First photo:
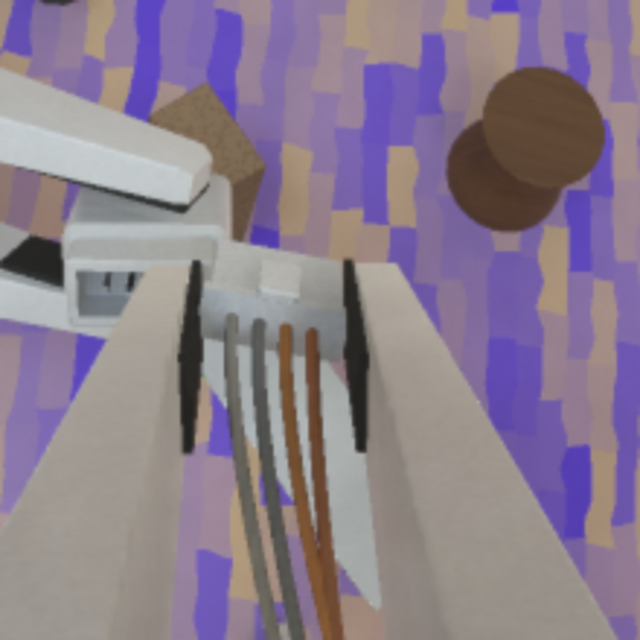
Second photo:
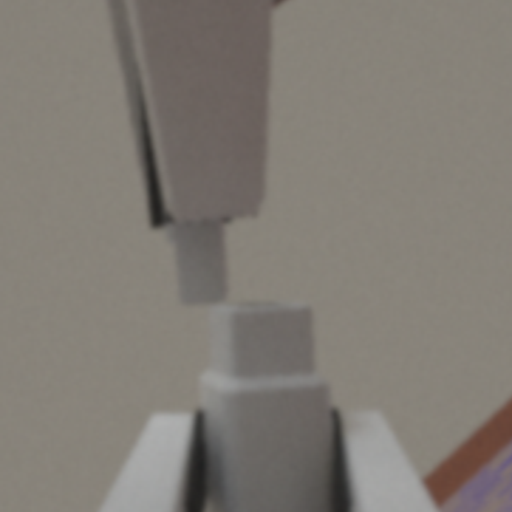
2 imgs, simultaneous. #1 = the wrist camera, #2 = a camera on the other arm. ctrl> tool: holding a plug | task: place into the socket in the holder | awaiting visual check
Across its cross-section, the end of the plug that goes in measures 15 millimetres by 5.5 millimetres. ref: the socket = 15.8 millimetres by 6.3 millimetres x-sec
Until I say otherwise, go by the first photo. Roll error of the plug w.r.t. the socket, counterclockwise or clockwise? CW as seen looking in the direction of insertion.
clockwise

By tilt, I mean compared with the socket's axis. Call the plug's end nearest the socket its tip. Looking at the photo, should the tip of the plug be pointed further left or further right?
It should be pointed further left.

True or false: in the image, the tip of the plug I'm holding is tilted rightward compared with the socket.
True

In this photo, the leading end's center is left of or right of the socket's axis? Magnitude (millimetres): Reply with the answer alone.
16.5 mm right

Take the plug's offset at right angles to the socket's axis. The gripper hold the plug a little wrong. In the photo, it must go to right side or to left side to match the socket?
Left side

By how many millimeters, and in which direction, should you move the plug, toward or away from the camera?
5.1 mm away from the camera

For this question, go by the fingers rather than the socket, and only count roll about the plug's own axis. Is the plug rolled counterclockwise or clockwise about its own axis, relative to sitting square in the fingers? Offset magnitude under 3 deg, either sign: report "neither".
clockwise

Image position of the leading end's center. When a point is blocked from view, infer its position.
(276, 270)

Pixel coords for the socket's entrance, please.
(140, 294)

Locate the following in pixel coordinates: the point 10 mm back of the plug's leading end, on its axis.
(274, 302)

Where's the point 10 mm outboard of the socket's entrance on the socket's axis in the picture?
(133, 330)

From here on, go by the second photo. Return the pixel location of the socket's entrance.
(256, 304)

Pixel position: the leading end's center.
(205, 300)

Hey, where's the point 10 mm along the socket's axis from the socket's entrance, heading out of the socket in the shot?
(251, 216)

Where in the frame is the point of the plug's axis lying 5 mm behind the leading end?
(202, 260)

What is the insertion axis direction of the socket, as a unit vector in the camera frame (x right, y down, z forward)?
[0.06, 1.00, 0.06]

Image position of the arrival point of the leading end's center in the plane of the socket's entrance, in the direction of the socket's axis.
(205, 304)

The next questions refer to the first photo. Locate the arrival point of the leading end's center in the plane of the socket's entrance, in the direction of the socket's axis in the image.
(276, 268)

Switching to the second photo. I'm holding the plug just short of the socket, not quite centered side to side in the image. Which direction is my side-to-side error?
Leftward.

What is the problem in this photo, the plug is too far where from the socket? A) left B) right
A
